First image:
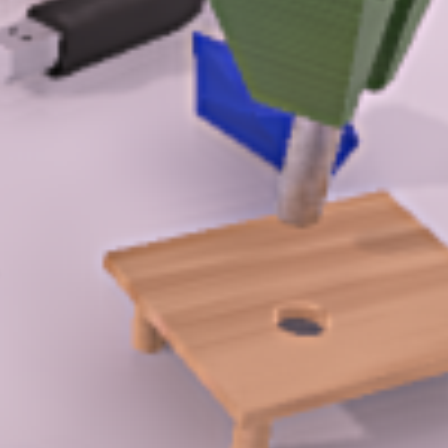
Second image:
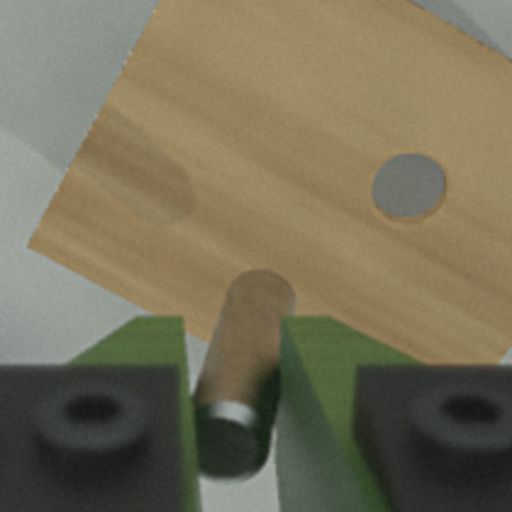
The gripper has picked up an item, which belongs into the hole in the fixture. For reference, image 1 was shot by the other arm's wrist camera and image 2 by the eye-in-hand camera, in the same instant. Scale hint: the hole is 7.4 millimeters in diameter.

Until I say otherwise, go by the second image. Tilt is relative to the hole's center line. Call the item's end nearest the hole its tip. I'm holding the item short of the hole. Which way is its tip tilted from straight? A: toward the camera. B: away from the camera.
B
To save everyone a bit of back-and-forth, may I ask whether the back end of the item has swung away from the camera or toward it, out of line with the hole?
Toward
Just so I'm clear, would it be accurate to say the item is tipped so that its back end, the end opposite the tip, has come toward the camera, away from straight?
Yes
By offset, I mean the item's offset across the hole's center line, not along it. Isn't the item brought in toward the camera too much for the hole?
No
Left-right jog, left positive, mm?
-16.0 mm
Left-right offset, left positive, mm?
16.0 mm
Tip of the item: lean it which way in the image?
Left
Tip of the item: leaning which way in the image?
Right
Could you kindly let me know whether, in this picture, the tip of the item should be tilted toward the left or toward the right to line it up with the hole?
The tip should be tilted toward the left.
